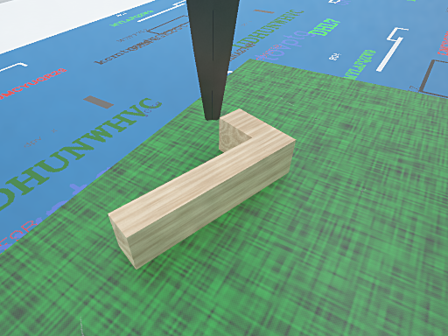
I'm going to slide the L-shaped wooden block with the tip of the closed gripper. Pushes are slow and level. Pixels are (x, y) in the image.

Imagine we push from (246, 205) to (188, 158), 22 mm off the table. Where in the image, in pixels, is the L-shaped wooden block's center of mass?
(220, 177)

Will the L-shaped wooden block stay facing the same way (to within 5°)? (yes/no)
no
